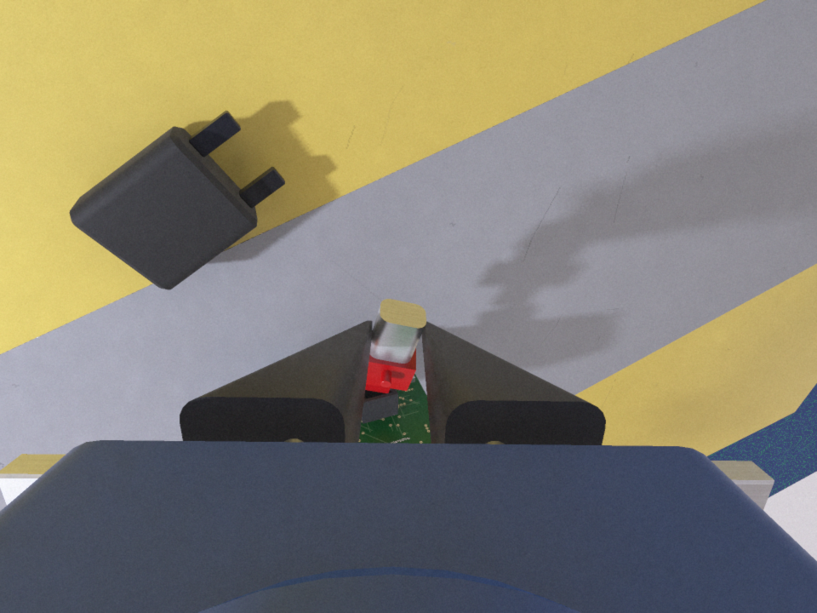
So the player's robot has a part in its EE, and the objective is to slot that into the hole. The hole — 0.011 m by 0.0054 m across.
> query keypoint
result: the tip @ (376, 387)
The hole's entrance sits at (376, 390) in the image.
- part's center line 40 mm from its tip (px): (400, 322)
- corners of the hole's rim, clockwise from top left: (362, 388), (387, 382), (391, 391), (366, 397)
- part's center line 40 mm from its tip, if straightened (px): (374, 310)
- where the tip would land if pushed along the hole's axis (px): (376, 389)
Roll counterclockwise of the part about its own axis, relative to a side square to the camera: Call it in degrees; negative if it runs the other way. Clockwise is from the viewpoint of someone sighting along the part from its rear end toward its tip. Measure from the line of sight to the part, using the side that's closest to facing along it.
13
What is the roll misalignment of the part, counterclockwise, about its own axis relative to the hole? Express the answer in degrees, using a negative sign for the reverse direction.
-20
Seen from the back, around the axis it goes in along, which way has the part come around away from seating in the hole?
Clockwise
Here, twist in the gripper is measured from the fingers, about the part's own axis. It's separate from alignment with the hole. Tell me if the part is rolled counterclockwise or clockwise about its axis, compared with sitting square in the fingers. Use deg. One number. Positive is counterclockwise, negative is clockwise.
-1
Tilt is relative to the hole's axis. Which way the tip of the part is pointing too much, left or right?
It points too much to the left.
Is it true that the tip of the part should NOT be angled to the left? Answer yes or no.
yes
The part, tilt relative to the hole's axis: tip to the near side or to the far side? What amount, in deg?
far side, 8 degrees
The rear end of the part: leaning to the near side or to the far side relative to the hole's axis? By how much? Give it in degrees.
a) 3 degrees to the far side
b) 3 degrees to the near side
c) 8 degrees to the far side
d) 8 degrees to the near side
d
